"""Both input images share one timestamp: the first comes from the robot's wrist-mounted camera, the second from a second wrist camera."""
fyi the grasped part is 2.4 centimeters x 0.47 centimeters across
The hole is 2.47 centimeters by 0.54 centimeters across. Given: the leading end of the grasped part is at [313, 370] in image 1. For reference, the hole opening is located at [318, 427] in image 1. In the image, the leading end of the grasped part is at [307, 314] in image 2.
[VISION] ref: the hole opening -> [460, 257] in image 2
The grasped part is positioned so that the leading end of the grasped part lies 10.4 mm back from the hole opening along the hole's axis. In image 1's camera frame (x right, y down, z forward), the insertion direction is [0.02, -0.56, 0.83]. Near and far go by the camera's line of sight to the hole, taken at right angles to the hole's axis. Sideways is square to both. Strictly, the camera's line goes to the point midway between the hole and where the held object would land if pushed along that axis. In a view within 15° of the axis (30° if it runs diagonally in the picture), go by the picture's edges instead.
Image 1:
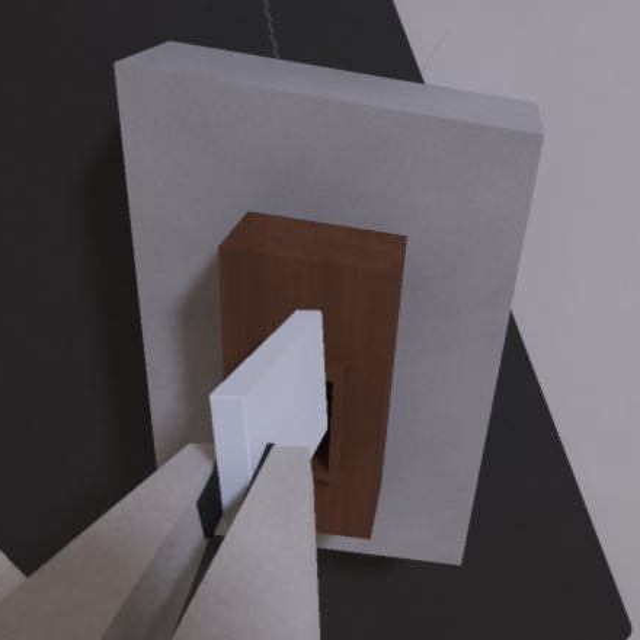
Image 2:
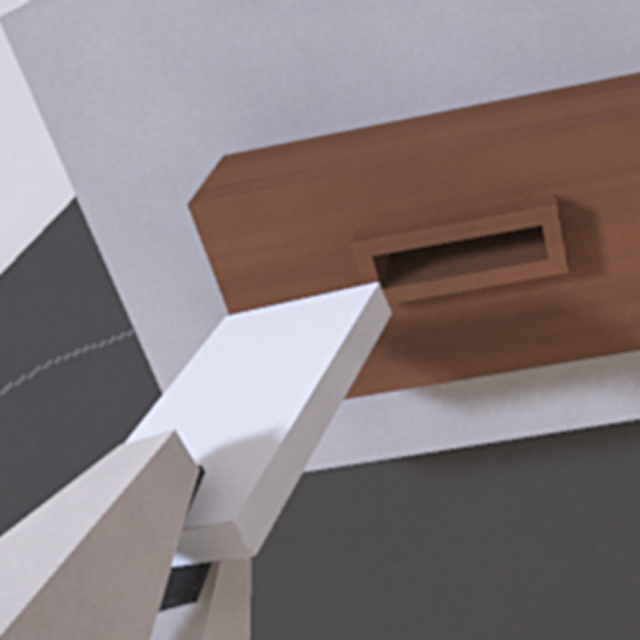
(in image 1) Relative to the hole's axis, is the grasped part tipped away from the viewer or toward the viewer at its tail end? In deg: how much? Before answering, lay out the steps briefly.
If it were straight, the grasped part would be seen about 32° from end-on
It's seen about 22° from end-on
Its tail end leans 32 - 22 = 10° toward the viewer, so its leading end points away from the viewer
Final answer: toward, 10 degrees
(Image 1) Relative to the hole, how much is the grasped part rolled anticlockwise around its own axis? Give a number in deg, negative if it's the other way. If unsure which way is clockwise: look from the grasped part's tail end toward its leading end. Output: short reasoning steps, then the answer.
Across its leading end, its midline runs from [301, 370] to [324, 371]
Matched to the hole, that would run from [301, 368] to [324, 372]
So it's rolled about 7° anticlockwise
Final answer: 7
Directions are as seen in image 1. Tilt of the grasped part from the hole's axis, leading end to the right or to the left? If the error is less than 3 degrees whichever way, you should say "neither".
right
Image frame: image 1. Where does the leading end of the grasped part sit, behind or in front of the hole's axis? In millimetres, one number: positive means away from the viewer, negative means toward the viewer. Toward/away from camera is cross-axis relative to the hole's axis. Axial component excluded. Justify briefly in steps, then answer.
Image 1: leading end at [313, 370], hole at [318, 427]
Image 2: leading end at [307, 314], hole at [460, 257]
Let g be the gap along the axis, d the offset away from image 1's camera, and s the offset to the right in image 1
s ≈ -5.1 mm
In image 1 it looks -10.3 mm out along the axis: 0.59 g + 0.81 d + 0.02 s = -10.3
In image 2 it looks -19.7 mm across the axis (right is positive): 1.0 d - 0.08 s = -19.7
Solving: g = 10.3 mm, d = -20.1 mm
Final answer: -20.1
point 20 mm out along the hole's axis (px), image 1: [299, 482]
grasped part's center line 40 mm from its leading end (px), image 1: [252, 454]
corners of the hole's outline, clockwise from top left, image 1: [307, 378], [333, 382], [328, 473], [305, 469]
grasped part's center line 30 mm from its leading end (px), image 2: [217, 445]
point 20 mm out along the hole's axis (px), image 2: [452, 321]
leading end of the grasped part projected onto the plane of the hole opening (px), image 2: [319, 282]
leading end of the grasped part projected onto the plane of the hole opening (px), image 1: [322, 345]
